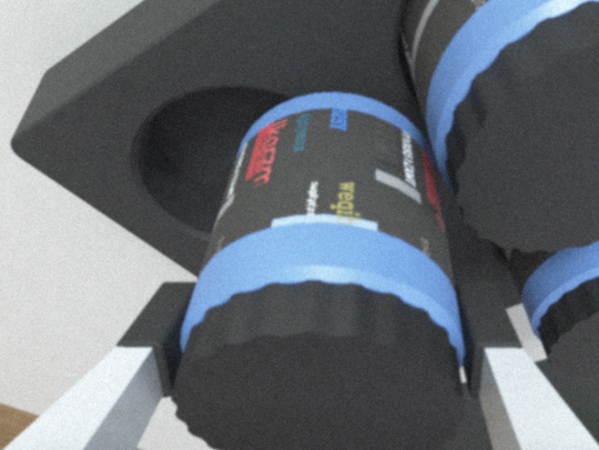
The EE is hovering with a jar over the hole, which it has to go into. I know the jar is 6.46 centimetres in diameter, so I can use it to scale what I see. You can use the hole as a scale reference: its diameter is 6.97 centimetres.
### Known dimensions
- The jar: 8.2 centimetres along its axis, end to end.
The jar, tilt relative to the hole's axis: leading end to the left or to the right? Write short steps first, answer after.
Leading end at (336, 181)
50 mm back along its center line: (327, 299)
If it were straight, that would be at (350, 311)
The difference has a component of 23.8 px to the left
At about 3.8 px/mm, that's 23.8 / 3.8 = 6.3 mm
Its rear end leans asin(6.3 / 50) = 7° that way, so its leading end points to the right
Final answer: Right

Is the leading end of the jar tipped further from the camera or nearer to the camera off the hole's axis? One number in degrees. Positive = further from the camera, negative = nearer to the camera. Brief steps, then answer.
Leading end at (336, 181)
50 mm back along its center line: (327, 299)
If it were straight, that would be at (350, 311)
The difference has a component of 10.2 px nearer to the camera
At about 2.11 px/mm, that's 10.2 / 2.11 = 4.8 mm
Its rear end leans asin(4.8 / 50) = 6° that way, so its leading end points further from the camera
Final answer: 6

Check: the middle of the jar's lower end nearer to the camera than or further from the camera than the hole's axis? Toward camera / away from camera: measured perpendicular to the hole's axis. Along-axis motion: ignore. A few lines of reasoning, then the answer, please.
Leading end at (336, 181), hole at (244, 179)
Gap along the axis ≈ 11.1 mm
Pushed straight in, it lands at (334, 158)
Its miss has a component of 19.9 px nearer to the camera
Scale that way ≈ 2.21 px/mm
Offset = 19.9 / 2.21 = 9.0 mm
Final answer: Nearer
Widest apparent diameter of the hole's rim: 209 px
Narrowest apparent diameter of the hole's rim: 151 px
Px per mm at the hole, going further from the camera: 2.2
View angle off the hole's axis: 43 deg
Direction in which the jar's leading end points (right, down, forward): [0.01, -0.71, 0.70]
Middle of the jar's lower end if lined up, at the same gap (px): (243, 202)
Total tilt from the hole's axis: 9 deg
